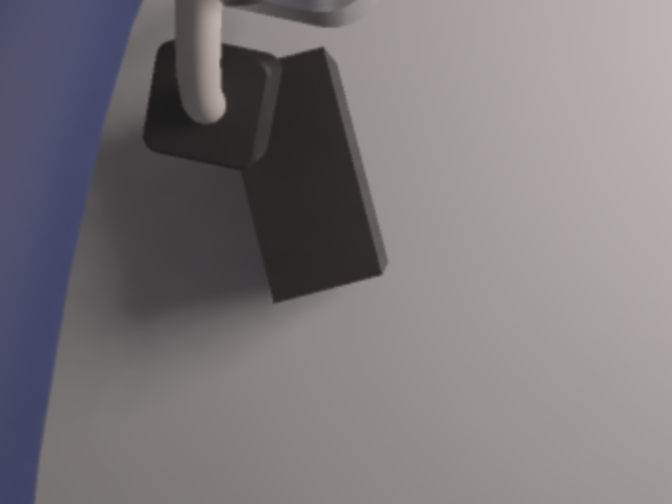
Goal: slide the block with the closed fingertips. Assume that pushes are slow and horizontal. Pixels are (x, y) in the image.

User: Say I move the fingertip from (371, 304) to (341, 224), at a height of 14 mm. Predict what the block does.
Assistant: It slides along with almost no turn.
